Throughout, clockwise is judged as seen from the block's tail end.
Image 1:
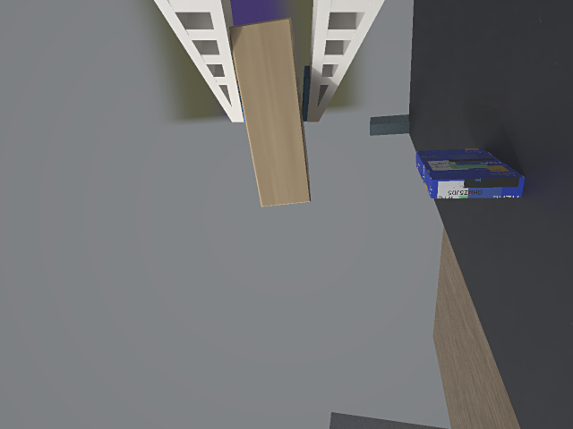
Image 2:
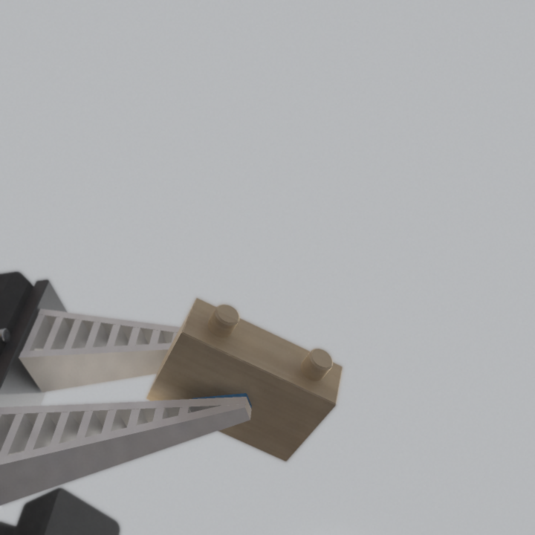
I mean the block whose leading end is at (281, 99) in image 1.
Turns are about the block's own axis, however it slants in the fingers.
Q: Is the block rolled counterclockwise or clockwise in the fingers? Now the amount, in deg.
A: 8° counterclockwise
